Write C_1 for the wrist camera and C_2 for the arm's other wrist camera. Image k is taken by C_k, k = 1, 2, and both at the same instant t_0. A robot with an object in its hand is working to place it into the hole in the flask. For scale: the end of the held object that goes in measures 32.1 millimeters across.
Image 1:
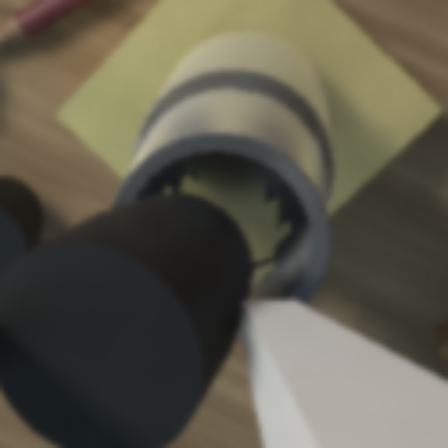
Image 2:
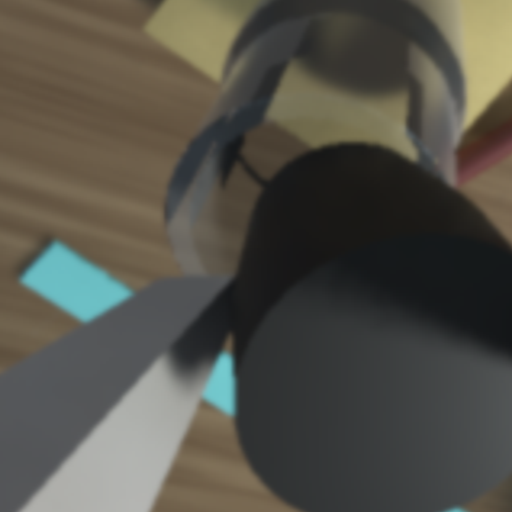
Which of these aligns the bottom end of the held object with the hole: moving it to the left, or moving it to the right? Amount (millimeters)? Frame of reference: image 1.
4.9 mm right

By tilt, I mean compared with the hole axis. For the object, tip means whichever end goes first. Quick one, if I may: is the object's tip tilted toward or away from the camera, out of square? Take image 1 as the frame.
Toward

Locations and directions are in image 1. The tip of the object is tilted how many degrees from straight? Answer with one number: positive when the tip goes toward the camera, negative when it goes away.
+5°

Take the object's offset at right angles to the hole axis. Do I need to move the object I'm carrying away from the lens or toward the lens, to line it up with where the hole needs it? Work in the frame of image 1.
I need to move it toward the lens.

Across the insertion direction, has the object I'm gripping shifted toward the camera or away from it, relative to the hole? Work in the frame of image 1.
It has shifted away from the camera.

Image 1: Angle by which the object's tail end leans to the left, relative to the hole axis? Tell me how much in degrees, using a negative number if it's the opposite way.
13

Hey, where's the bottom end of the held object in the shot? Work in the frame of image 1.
(182, 262)

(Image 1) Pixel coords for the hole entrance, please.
(216, 241)

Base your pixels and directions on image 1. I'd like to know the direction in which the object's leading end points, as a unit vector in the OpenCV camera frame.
[0.39, -0.30, 0.87]

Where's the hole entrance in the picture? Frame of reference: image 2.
(313, 227)

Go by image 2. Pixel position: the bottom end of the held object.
(348, 231)

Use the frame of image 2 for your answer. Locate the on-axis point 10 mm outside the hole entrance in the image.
(304, 262)

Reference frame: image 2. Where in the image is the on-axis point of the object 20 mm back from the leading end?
(376, 299)

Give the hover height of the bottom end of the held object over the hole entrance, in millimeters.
6.0

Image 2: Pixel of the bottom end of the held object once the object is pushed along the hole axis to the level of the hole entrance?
(352, 211)

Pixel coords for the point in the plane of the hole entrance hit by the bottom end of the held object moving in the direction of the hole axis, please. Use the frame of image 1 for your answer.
(185, 252)
